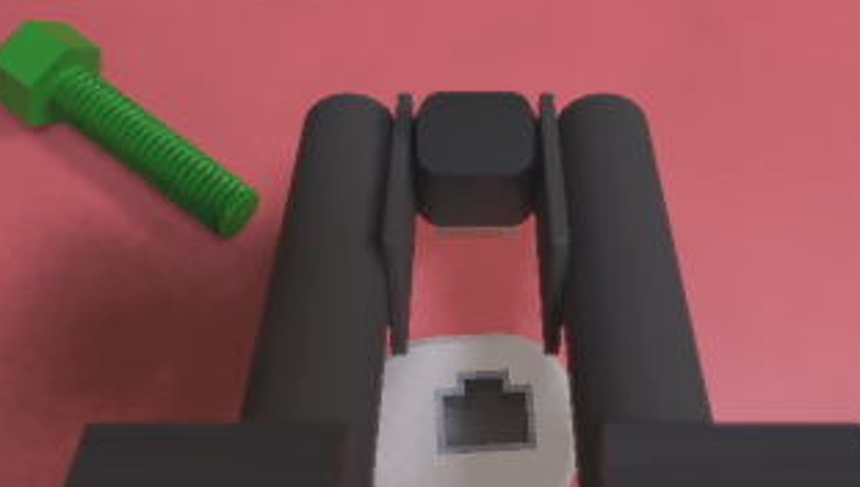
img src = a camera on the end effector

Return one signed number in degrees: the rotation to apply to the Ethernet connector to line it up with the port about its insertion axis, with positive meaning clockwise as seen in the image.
-3
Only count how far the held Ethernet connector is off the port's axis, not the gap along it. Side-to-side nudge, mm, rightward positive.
1.4 mm
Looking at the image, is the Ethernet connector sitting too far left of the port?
Yes
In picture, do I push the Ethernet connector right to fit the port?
Yes
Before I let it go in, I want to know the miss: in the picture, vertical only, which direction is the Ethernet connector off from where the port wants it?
Up
